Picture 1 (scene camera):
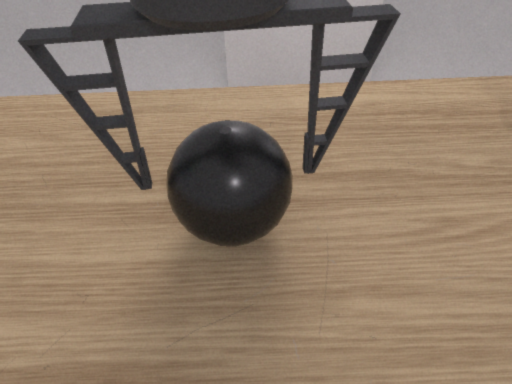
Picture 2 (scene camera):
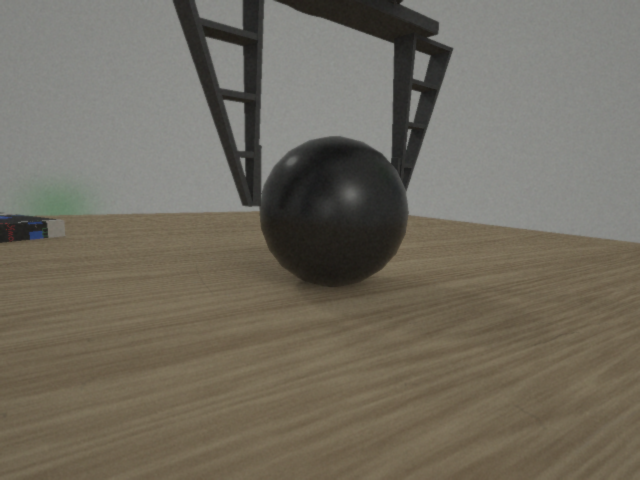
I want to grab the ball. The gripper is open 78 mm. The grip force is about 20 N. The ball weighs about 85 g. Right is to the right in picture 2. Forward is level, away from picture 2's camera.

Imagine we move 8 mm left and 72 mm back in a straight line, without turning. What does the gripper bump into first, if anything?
The ball
